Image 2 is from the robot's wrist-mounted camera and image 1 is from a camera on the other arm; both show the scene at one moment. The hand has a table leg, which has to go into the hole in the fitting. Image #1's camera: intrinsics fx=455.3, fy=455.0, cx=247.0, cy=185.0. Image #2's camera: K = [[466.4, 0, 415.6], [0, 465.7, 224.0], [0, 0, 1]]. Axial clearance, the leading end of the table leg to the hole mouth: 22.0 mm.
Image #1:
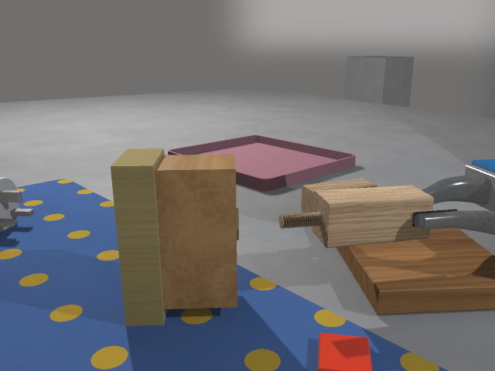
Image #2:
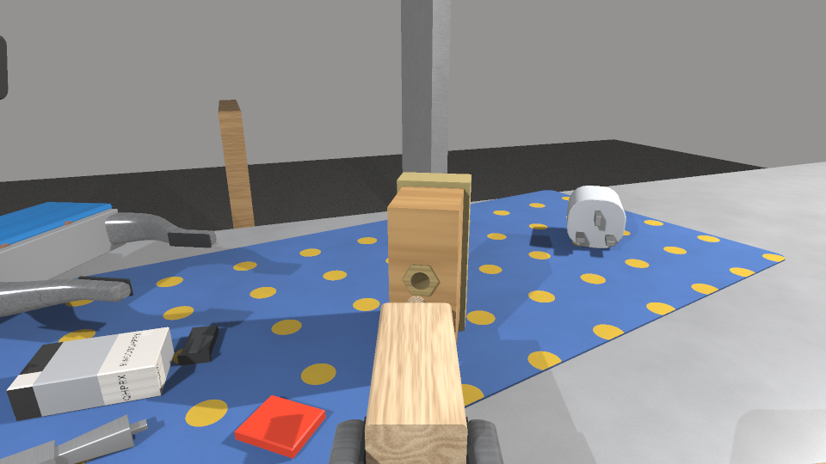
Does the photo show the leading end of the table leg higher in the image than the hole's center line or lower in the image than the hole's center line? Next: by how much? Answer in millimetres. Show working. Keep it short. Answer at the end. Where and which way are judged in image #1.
Tip at x=280, y=221, hole at x=238, y=223
Gap along the axis ≈ 22.0 mm
Pushed straight in, it lands at x=238, y=222
Its miss has a component of 1.7 px up in the image
Scale that way ≈ 1.92 px/mm
Offset = 1.7 / 1.92 = 0.9 mm
So: higher, 0.9 mm
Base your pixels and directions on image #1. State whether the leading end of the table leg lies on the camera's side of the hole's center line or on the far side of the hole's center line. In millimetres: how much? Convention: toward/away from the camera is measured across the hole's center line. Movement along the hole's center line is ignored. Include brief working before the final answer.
Image #1: tip at x=280, y=221, hole at x=238, y=223
Image #2: tip at x=416, y=304, hole at x=420, y=281
Let g be the gap along the axis, d the offset away from image #1's camera, and s the offset downward in image #1
s ≈ -0.9 mm
In image #1 it looks 22.0 mm out along the axis: 1.0 g - 0.02 d = 22.0
In image #2 it looks 1.2 mm across the axis (right is positive): 0.99 d - 0.1 s = 1.2
Solving: g = 22.0 mm, d = 1.1 mm
So: far side, 1.1 mm
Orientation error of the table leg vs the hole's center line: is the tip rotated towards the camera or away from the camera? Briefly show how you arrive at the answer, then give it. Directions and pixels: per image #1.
Tip at x=280, y=221
50 mm back along its center line: x=369, y=214
If it were straight, that would be at x=374, y=219
The difference has a component of 4.0 px away from the camera
At about 0.58 px/mm, that's 4.0 / 0.58 = 6.9 mm
Its tail end leans asin(6.9 / 50) = 8° that way, so its tip points towards the camera
So: towards
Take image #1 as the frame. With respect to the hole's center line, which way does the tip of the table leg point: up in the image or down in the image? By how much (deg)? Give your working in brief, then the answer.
Tip at x=280, y=221
50 mm back along its center line: x=369, y=214
If it were straight, that would be at x=374, y=219
The difference has a component of 5.0 px up in the image
At about 1.87 px/mm, that's 5.0 / 1.87 = 2.7 mm
Its tail end leans asin(2.7 / 50) = 3° that way, so its tip points down in the image
So: down, 3°
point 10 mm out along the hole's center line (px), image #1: x=257, y=223
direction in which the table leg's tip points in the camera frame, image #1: [-0.98, 0.06, -0.18]
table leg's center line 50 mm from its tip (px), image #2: x=416, y=384
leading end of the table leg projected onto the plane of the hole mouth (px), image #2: x=423, y=280
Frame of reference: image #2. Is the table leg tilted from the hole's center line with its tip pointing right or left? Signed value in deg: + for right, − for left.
-8
